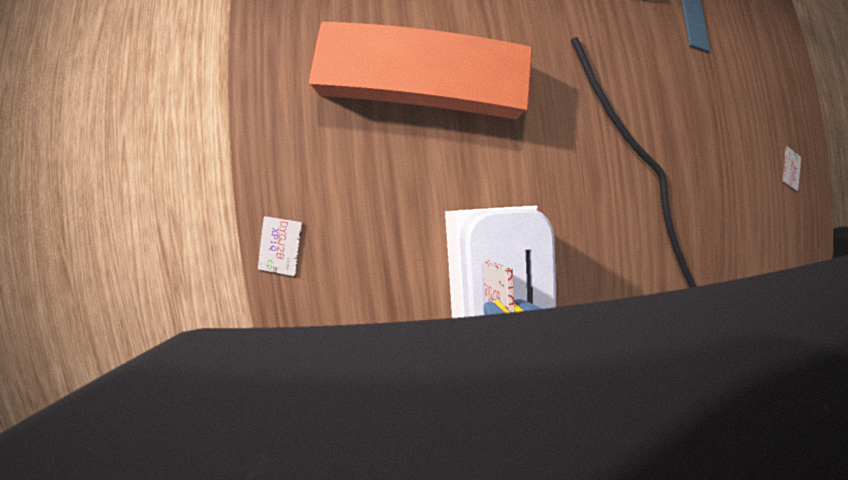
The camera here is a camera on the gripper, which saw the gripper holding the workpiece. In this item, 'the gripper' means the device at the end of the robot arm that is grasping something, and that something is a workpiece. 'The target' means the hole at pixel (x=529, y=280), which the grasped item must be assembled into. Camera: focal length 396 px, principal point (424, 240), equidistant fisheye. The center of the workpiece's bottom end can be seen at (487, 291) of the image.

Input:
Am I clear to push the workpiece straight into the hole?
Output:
No. Swing the workpiece's rear end 3° left, pivoting on its leading end. Shift the workpiece 17.3 mm right and 3.5 mm up in the image. Then slide it straight in.
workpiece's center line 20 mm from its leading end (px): (500, 301)
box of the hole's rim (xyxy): [525, 249, 533, 311]
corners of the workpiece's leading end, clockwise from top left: (482, 260), (488, 259), (491, 321), (485, 322)
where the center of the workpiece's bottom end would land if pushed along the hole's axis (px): (486, 290)
